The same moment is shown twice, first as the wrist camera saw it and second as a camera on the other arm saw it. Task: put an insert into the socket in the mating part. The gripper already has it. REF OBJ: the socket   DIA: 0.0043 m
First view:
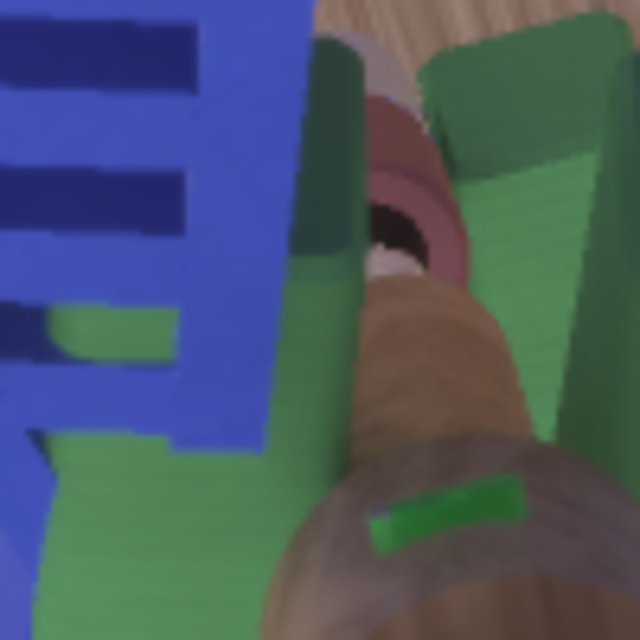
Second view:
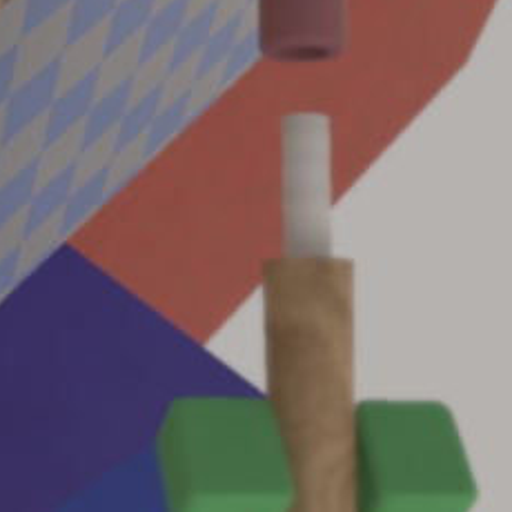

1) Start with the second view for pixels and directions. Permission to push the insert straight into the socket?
Yes. It's lined up and straight, so guide it straight in.
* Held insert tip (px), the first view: (378, 301)
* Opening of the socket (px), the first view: (368, 263)
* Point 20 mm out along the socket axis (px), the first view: (407, 404)
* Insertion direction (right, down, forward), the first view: [0.00, -0.36, 0.93]
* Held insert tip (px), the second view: (305, 118)
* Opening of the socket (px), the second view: (303, 53)
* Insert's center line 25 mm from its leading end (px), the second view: (311, 433)
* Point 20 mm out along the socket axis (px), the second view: (308, 298)
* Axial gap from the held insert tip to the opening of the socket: 5 mm
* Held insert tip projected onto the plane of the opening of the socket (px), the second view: (303, 52)
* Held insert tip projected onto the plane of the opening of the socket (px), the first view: (368, 265)
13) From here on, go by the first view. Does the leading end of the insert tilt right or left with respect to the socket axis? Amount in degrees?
Left, 0.1 deg
